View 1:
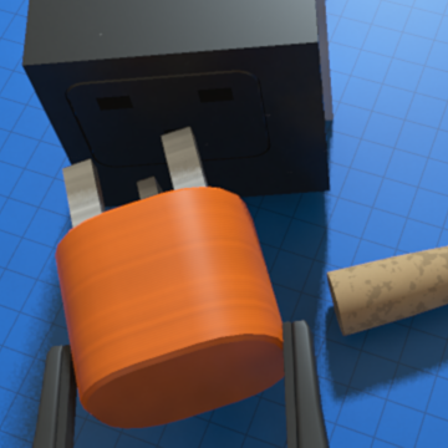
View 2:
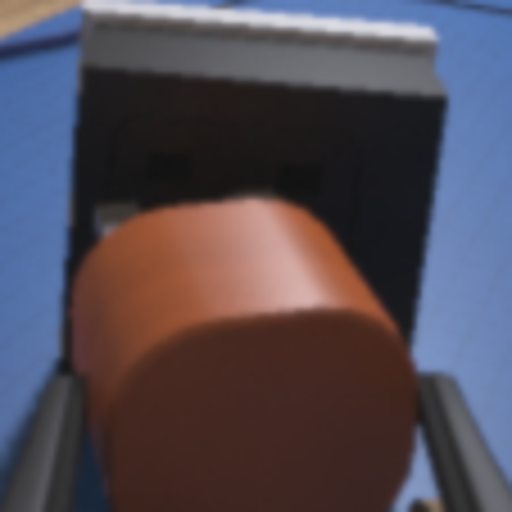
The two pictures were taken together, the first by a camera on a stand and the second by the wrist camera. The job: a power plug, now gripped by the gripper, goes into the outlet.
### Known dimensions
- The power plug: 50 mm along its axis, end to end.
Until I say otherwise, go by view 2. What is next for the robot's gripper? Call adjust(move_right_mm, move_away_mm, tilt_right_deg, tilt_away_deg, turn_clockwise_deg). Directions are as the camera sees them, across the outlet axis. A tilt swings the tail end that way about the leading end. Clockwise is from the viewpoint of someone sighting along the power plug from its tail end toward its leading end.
adjust(7.4, -1.4, -13, -2, 5)

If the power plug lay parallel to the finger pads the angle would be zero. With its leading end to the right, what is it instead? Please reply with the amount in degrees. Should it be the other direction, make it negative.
-13
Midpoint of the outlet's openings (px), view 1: (172,122)
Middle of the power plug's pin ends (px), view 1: (140,170)
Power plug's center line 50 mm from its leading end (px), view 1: (190,385)
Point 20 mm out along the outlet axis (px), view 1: (171,201)
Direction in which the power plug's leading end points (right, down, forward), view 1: [-0.26, -0.81, 0.53]
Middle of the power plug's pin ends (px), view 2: (184,261)
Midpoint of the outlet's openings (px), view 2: (228,225)
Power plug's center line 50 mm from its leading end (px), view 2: (267,445)
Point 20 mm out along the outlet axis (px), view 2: (231,280)
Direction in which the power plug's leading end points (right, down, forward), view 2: [-0.23, -0.28, 0.93]
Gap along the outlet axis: 10.6 mm
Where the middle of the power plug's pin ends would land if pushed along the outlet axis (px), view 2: (184,233)
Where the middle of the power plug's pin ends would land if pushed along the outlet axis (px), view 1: (142,129)

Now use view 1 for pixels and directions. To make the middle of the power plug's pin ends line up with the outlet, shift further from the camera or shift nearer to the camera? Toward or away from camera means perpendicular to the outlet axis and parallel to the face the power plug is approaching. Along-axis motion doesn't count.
Nearer

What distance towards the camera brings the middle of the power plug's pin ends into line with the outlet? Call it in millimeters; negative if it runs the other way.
3.4
